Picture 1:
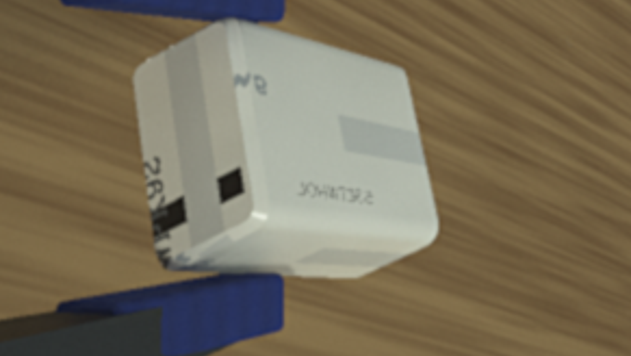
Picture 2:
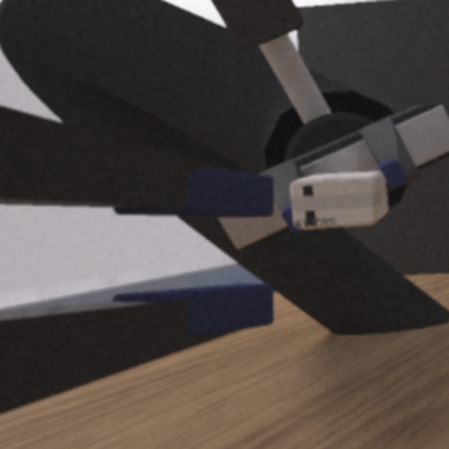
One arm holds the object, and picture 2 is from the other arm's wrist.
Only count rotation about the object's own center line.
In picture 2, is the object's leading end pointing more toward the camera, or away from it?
toward
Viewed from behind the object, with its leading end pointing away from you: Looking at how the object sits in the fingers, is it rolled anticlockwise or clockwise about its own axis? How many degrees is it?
22.6 degrees anticlockwise
